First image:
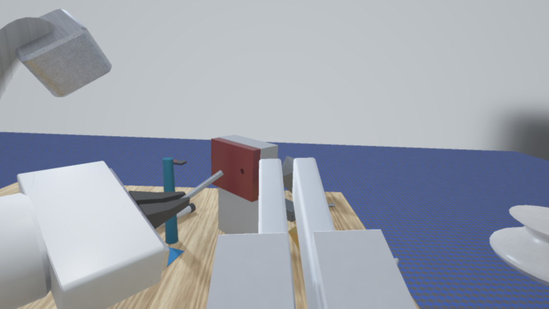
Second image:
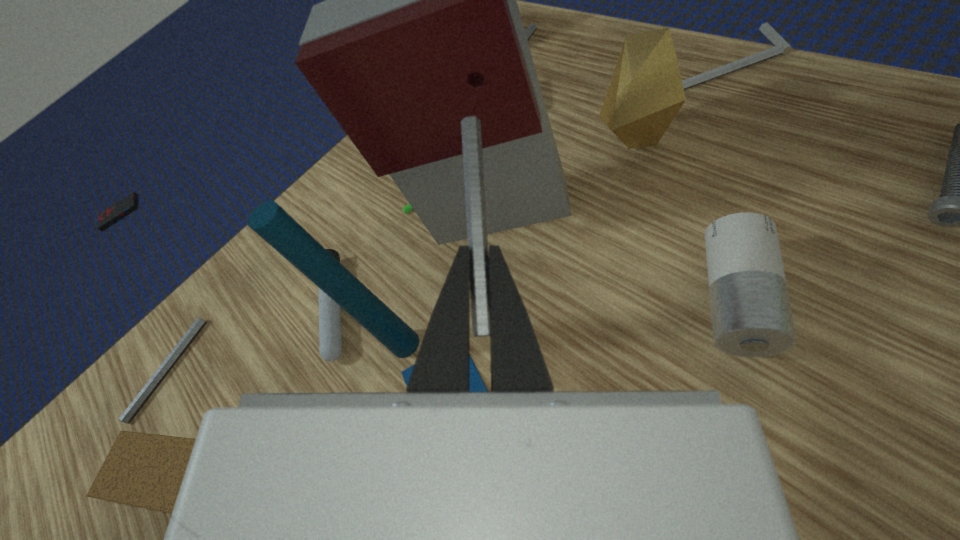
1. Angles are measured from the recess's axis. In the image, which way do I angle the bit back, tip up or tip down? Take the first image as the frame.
Tip down
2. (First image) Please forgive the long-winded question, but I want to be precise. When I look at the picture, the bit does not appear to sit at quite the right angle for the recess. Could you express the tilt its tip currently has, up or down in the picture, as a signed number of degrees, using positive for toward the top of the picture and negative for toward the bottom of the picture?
+21°
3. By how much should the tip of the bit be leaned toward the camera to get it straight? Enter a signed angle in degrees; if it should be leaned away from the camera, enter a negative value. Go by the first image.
-16°
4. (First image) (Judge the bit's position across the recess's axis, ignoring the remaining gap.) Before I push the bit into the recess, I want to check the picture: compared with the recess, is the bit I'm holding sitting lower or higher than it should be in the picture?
higher
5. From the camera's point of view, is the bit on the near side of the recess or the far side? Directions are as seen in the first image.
The near side.
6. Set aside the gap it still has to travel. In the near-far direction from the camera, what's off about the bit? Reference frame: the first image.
It's too near the camera.
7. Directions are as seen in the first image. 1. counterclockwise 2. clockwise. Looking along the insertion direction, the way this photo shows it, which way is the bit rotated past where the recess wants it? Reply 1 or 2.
2
